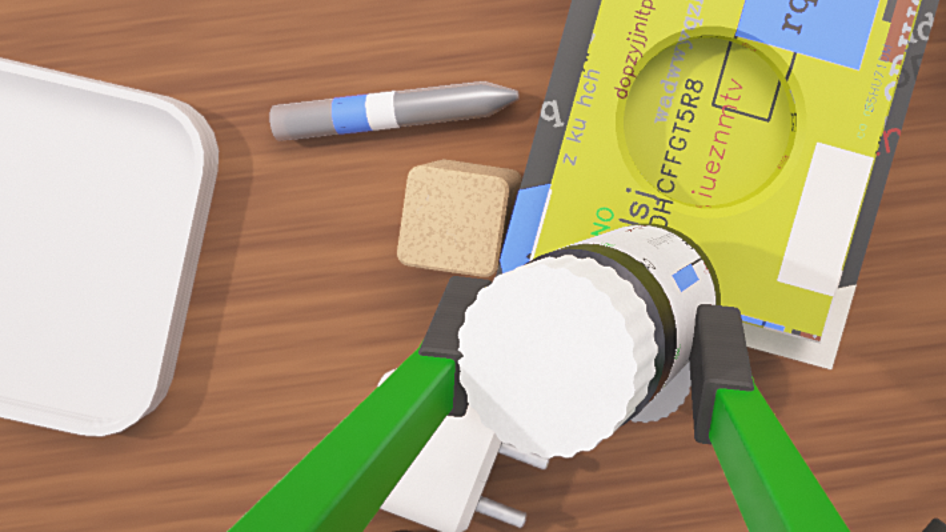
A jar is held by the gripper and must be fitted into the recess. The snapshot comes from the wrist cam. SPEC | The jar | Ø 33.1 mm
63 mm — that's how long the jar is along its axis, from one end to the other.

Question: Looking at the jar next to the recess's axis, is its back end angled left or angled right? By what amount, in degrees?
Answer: 18.3° left
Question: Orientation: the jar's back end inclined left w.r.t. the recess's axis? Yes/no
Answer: Yes
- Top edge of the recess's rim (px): (711, 34)
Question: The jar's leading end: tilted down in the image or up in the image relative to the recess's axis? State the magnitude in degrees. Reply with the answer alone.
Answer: 1.0° down
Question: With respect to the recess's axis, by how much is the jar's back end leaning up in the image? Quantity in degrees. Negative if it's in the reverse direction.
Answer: +1.0
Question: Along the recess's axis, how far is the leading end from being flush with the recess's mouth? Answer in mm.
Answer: Unclear when looking along the axis: probably 0 to 19 mm. A look from the side would settle it.
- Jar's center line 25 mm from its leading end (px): (617, 316)
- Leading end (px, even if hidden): (651, 294)
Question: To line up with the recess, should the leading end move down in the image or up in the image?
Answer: Up
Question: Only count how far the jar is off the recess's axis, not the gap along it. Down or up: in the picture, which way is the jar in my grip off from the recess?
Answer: down
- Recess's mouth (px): (711, 122)
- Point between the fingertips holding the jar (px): (592, 320)
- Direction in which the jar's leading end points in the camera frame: [0.29, -0.03, 0.96]
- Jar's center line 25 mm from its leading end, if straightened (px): (656, 319)
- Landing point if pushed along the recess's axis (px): (649, 282)
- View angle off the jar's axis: 19.0°
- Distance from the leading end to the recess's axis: 41.9 mm
